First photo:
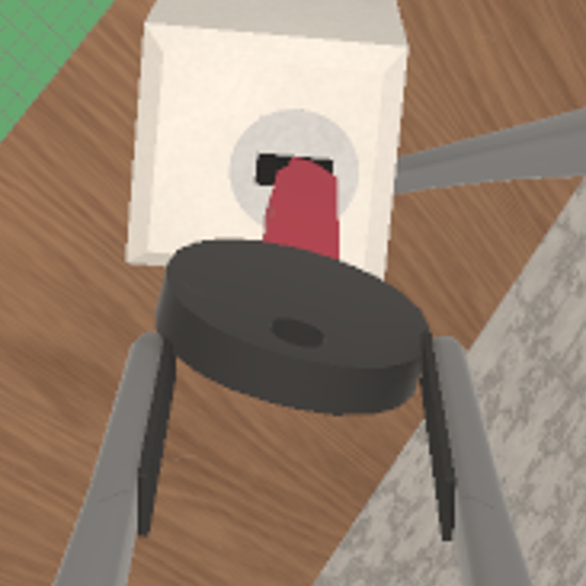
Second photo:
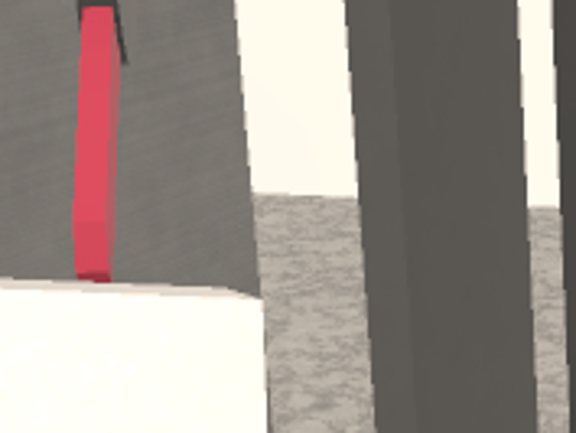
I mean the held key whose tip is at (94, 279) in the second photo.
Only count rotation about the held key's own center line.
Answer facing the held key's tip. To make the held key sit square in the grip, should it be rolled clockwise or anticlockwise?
clockwise

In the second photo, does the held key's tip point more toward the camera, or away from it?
toward

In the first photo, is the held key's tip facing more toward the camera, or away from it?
away
